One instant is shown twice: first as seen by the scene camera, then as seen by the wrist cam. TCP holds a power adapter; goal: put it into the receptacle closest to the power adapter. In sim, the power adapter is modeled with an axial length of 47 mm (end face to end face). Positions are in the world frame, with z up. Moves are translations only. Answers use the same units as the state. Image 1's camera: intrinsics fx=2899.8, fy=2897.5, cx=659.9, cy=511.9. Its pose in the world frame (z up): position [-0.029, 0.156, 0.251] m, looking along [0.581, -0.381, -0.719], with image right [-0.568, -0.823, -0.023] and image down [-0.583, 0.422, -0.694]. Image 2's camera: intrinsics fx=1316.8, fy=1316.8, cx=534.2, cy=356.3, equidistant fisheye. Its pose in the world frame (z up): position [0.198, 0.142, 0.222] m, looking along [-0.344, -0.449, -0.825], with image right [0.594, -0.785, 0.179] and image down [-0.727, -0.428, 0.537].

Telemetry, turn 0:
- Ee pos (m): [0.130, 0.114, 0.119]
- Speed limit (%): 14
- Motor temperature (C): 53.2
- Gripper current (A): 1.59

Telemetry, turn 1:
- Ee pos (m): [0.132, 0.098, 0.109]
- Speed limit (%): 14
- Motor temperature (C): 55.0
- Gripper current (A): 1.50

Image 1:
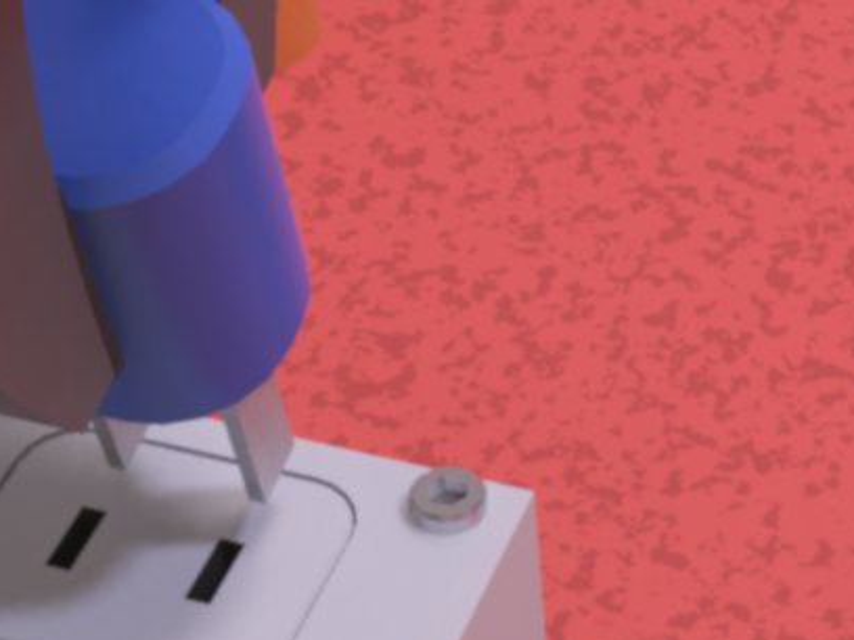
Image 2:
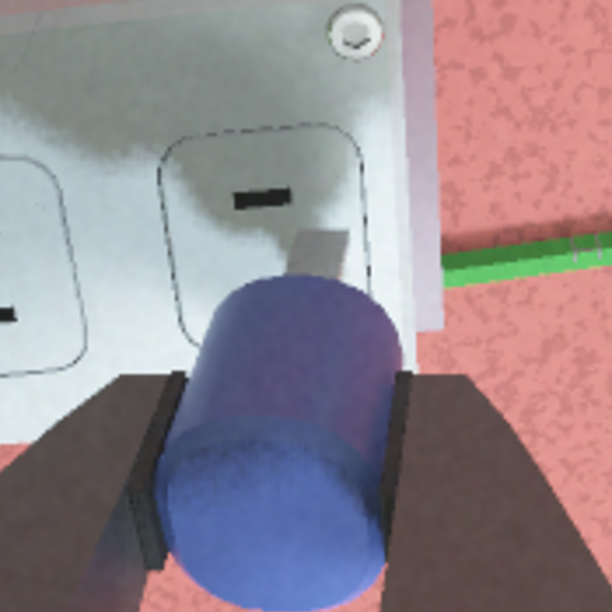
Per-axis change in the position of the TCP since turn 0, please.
[0.002, -0.016, -0.010]
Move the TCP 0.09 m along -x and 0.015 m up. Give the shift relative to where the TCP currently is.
[-0.090, 0.000, 0.015]
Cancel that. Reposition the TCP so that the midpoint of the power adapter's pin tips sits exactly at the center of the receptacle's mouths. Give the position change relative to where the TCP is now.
[-0.002, 0.007, -0.005]
